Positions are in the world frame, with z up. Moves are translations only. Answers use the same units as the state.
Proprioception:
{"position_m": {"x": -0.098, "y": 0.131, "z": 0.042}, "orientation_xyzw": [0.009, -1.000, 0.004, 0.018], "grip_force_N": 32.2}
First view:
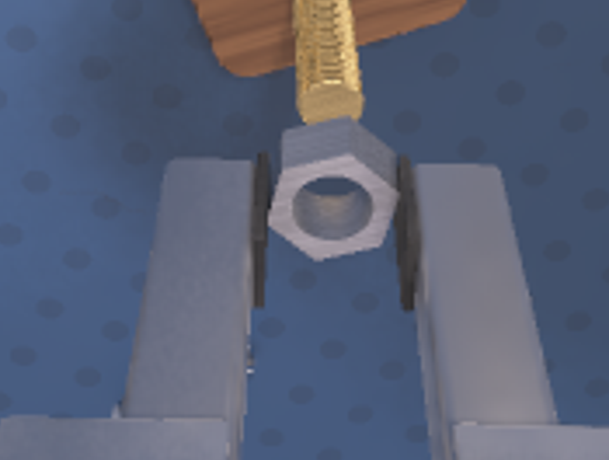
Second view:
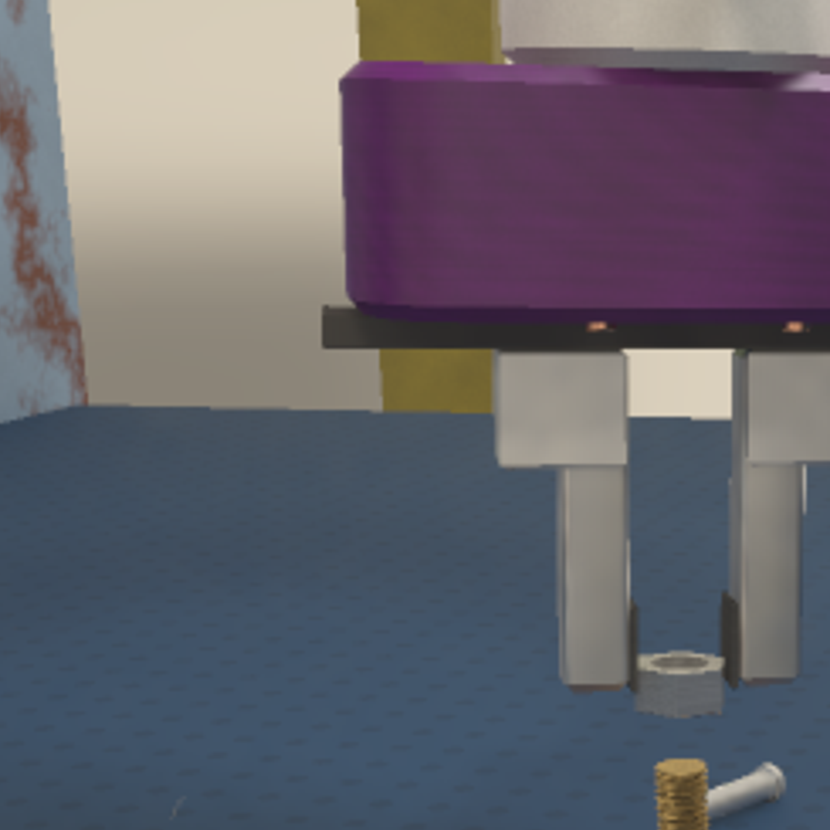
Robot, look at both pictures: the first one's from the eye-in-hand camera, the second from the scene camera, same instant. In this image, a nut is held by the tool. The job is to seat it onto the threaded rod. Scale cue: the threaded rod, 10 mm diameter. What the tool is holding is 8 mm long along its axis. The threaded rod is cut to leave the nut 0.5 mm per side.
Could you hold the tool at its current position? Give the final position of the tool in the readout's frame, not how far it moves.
{"x": -0.098, "y": 0.131, "z": 0.042}

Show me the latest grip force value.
32.2 N
